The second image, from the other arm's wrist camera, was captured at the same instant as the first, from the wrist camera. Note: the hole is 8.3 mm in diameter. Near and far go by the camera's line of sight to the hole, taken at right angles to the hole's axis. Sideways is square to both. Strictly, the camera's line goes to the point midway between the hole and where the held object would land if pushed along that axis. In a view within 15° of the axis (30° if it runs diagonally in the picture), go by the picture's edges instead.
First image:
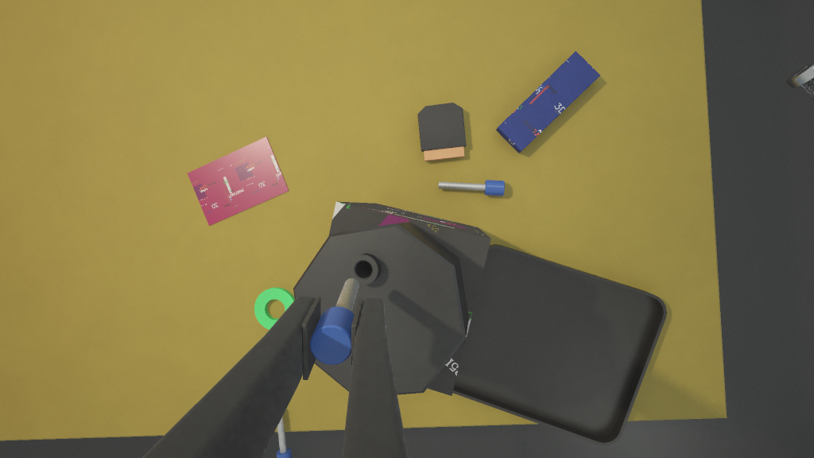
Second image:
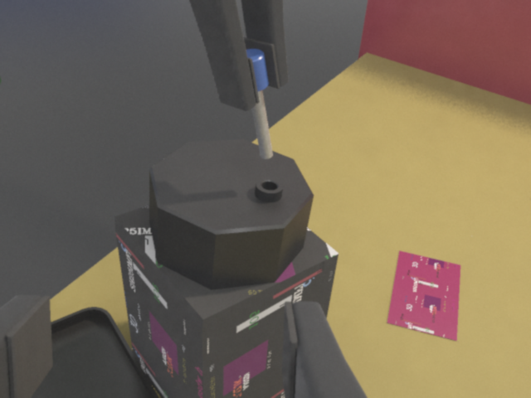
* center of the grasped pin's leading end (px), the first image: (351, 285)
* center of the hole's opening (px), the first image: (363, 269)
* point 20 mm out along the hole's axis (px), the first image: (349, 276)
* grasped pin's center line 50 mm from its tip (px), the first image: (334, 337)
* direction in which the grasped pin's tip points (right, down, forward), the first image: [-0.02, -0.20, 0.98]
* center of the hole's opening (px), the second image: (269, 185)
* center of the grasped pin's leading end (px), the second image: (266, 155)
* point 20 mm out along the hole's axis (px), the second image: (274, 152)
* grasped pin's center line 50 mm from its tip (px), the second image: (251, 66)
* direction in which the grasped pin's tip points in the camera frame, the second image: [0.14, 0.76, 0.63]
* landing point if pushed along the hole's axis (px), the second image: (263, 180)
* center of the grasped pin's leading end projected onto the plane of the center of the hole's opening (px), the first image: (362, 279)
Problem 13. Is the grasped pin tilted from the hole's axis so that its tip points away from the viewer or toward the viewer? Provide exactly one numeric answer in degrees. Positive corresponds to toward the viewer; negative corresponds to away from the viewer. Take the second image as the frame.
-4
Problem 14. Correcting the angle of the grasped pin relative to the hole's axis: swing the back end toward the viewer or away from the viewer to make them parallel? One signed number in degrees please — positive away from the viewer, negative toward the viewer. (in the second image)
4
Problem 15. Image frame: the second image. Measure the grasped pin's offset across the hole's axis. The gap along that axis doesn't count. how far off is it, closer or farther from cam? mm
farther, 2.9 mm
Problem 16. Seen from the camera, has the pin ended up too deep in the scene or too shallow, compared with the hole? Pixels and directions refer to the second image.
Too deep
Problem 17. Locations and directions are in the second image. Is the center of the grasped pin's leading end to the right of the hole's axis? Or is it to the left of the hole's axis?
left
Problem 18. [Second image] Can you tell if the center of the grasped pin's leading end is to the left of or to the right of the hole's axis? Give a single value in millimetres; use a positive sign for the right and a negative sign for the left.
-3.6
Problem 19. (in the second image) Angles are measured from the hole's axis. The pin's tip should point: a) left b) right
a
